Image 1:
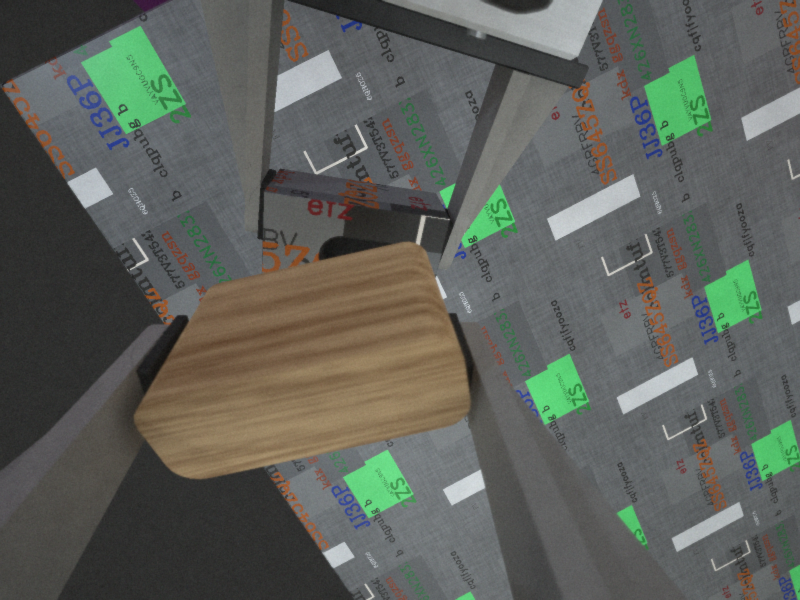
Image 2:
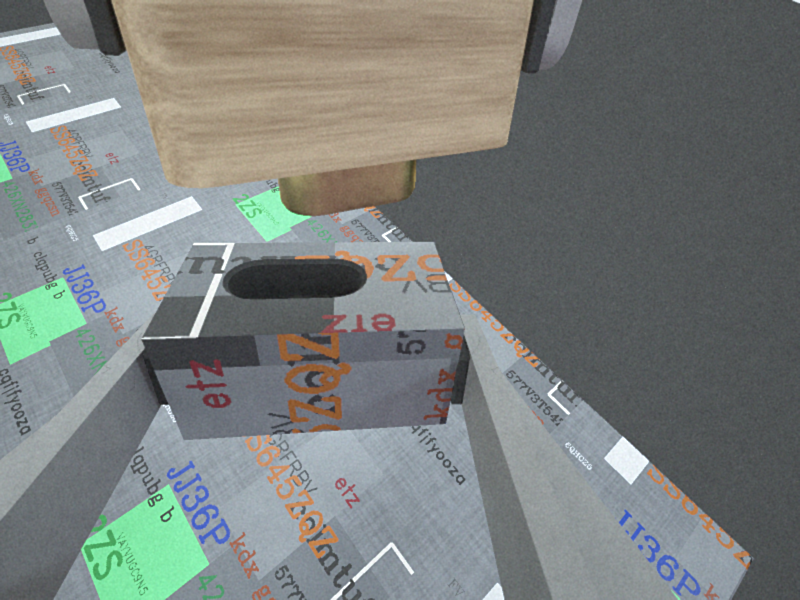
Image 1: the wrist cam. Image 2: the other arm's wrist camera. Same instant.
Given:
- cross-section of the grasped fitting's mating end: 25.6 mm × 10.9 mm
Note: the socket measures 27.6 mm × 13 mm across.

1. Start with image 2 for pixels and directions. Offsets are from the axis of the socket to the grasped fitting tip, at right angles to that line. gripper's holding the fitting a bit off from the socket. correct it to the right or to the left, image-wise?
to the left
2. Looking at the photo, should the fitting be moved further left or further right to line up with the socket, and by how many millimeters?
Further left, 11.4 mm
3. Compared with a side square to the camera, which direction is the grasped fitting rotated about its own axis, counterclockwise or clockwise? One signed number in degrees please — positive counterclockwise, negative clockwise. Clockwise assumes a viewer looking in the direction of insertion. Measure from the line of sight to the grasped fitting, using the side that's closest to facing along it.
22
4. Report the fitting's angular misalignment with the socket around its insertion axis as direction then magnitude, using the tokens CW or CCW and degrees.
CCW 21
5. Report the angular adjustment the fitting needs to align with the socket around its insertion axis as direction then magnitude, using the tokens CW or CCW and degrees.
CW 21
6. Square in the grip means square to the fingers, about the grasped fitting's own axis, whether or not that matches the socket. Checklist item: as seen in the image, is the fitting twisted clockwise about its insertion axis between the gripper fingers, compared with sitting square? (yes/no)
No
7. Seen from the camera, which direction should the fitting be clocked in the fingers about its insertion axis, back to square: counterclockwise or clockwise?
clockwise
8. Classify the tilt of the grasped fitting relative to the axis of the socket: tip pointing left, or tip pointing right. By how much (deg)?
1° right
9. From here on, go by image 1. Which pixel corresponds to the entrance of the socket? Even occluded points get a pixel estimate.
[364, 260]
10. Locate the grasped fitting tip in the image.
[324, 281]
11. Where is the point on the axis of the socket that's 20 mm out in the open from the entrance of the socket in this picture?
[365, 290]
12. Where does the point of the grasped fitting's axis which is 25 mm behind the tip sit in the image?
[318, 333]
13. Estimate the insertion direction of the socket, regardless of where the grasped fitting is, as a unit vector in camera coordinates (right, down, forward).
[-0.08, -0.50, 0.86]
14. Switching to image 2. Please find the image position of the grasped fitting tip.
[350, 197]
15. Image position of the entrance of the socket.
[296, 277]
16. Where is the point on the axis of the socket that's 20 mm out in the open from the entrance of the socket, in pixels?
[286, 185]
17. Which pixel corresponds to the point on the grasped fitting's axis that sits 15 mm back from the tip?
[347, 111]
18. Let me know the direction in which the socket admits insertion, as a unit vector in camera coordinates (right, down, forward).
[-0.06, 0.80, 0.60]
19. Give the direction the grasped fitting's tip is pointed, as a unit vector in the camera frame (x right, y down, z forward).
[-0.04, 0.80, 0.60]
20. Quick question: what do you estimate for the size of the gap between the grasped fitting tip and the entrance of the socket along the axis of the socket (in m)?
0.0179
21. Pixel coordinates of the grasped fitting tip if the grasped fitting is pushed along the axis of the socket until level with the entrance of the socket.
[351, 277]
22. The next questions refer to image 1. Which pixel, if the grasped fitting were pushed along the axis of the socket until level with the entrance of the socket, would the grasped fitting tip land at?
[329, 255]
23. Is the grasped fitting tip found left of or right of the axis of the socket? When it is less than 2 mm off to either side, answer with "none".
left
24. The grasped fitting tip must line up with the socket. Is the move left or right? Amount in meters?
0.0114 m right
